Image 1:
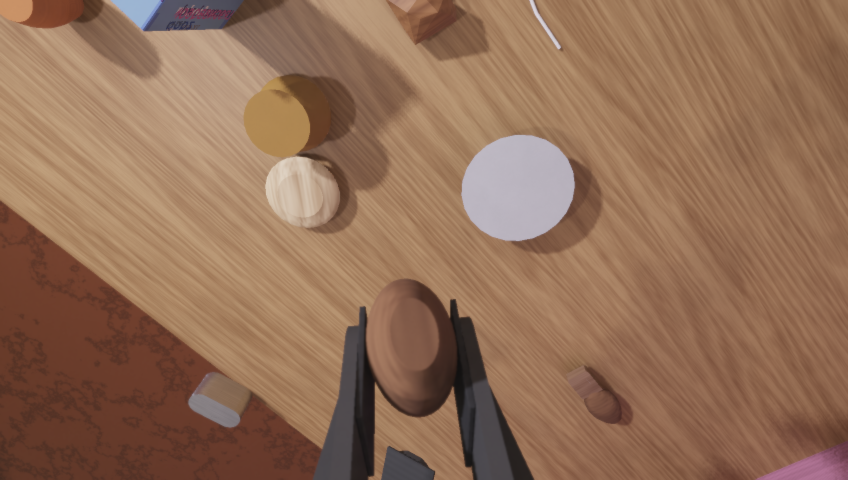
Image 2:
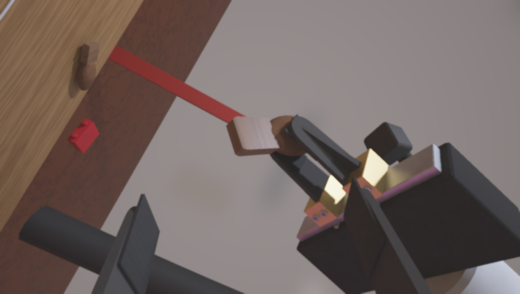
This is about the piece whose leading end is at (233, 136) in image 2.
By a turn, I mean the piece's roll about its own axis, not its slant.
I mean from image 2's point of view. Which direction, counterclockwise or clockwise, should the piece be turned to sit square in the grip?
counterclockwise
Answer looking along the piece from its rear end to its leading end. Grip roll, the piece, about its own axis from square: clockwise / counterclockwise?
counterclockwise
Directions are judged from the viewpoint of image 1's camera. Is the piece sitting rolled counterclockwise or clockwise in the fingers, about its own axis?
counterclockwise
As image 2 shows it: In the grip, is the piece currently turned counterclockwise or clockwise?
clockwise
